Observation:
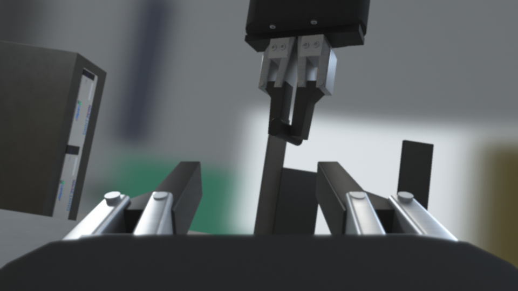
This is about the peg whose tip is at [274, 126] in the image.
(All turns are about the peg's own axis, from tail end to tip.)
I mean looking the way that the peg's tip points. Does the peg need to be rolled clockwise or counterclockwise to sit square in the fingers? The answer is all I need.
clockwise
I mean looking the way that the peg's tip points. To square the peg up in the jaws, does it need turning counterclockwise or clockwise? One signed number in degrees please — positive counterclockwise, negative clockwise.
-9
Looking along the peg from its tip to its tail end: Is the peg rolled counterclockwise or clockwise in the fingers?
clockwise
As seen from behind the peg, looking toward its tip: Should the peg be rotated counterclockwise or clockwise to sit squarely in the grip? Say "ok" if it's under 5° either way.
clockwise
